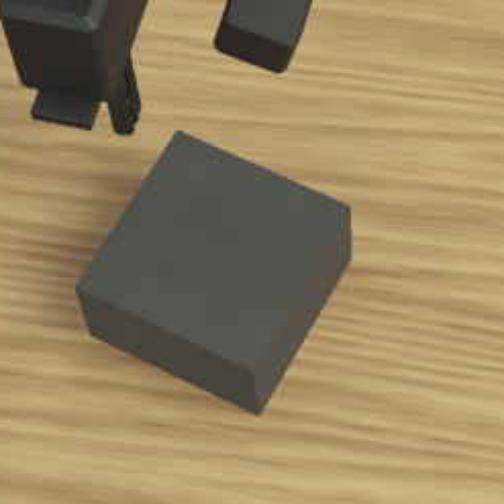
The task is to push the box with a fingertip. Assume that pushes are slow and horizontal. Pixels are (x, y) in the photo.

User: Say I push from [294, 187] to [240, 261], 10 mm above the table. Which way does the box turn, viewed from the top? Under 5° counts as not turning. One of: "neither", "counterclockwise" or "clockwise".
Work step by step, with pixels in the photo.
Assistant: In the photo, it goes mostly down.
The center of mass is at [218, 272]. Projected to the push's height, it's at [220, 286].
The push's line passes through the center of mass.
Pushing down, through the center of mass, slides it with almost no turn.
Answer: neither
